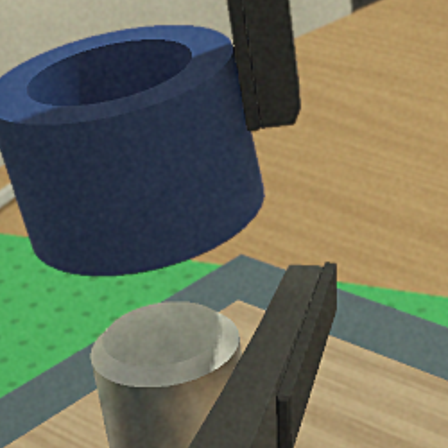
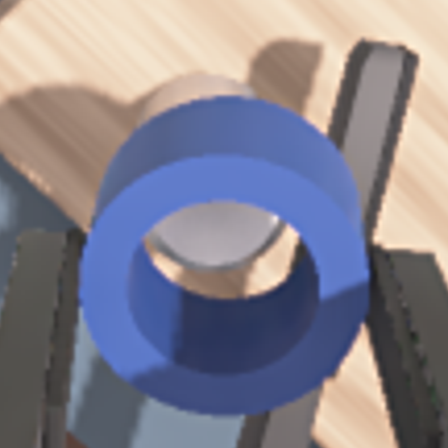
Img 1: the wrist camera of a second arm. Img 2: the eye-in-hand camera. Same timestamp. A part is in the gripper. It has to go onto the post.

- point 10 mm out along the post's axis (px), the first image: (149,251)
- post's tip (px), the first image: (163,332)
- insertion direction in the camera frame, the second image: [0.09, -0.40, 0.91]
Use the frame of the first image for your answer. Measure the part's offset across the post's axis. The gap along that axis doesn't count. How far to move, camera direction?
3.6 mm toward the camera.
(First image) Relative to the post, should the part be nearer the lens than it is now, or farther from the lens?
Nearer
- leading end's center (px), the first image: (149,216)
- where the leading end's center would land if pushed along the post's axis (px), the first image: (165,315)
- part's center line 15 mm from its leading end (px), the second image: (222,283)
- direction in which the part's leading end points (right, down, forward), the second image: [0.18, -0.40, 0.90]
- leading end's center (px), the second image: (226,219)
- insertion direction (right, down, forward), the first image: [0.07, 0.86, 0.51]
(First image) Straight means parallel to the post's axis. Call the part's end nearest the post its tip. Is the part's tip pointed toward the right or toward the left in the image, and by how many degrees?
Toward the right, 5.2°
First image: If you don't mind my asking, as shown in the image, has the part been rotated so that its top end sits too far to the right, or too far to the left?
Its top end sits 5.2° too far to the left.
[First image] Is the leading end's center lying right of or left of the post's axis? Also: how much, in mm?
right, 0.6 mm
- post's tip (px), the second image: (215,207)
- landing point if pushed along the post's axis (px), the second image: (218,174)
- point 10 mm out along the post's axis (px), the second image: (221,245)
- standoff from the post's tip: 12.2 mm
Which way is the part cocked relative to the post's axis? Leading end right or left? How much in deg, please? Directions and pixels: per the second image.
right, 5.1°
